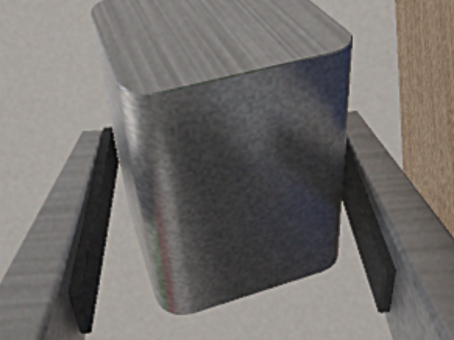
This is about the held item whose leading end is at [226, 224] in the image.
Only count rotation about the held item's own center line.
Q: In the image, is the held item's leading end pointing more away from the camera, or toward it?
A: Away

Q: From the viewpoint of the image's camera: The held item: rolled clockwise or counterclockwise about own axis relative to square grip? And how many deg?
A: 16 degrees counterclockwise

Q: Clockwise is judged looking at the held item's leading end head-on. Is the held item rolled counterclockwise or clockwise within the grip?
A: Clockwise

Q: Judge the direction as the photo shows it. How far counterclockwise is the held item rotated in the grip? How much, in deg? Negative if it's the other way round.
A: 16

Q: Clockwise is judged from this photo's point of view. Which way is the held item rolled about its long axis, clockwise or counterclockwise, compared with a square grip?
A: Counterclockwise
